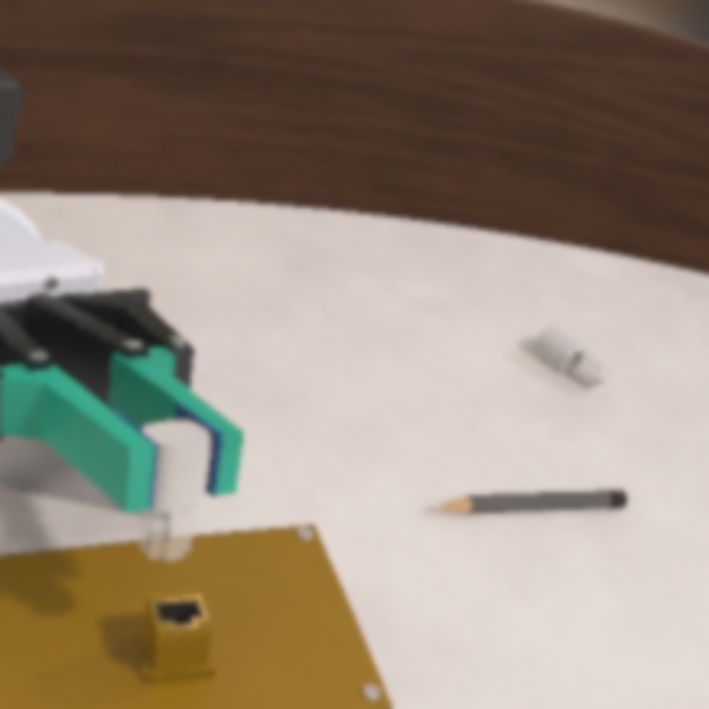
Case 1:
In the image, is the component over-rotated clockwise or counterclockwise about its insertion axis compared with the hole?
counterclockwise
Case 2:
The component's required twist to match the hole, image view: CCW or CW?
CW
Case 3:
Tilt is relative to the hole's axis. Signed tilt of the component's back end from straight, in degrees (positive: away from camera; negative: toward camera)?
+12°
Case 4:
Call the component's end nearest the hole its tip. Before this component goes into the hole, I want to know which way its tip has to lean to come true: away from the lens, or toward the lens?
Away from the lens
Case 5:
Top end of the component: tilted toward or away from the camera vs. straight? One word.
away
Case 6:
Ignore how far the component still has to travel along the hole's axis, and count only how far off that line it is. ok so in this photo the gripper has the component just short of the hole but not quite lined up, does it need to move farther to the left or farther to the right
farther to the right
